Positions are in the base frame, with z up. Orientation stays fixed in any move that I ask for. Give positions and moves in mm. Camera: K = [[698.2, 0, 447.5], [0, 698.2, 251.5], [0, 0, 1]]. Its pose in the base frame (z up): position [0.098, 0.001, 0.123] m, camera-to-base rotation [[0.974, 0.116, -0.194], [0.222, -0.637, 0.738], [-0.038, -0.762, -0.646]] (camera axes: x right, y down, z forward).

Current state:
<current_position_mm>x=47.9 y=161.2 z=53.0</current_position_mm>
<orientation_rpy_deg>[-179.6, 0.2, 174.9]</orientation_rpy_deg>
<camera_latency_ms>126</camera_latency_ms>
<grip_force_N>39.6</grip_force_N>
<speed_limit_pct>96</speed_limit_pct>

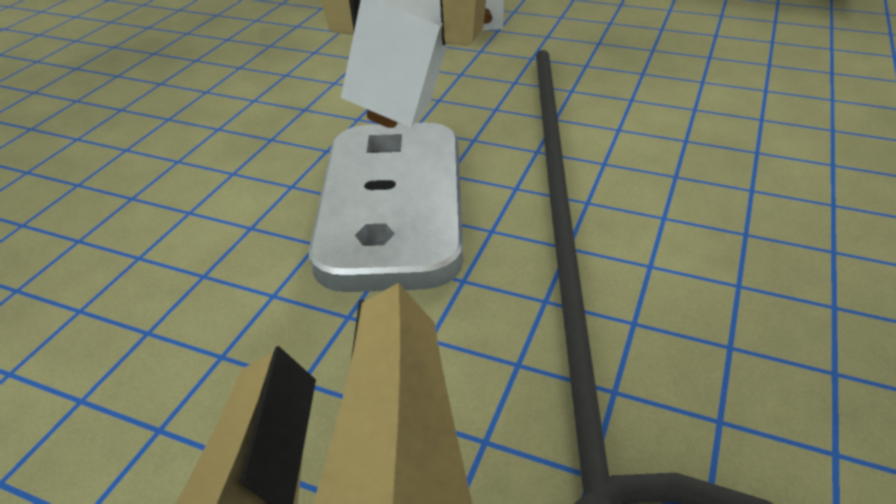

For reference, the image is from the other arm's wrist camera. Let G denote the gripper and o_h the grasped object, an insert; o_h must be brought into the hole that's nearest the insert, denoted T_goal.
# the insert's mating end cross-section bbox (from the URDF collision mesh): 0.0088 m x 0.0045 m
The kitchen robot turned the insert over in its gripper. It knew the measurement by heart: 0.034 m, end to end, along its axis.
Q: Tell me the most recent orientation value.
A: [-179.6, 0.2, 174.9]
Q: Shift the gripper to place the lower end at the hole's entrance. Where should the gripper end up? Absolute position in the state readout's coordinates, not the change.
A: x=45.3 y=161.2 z=31.6
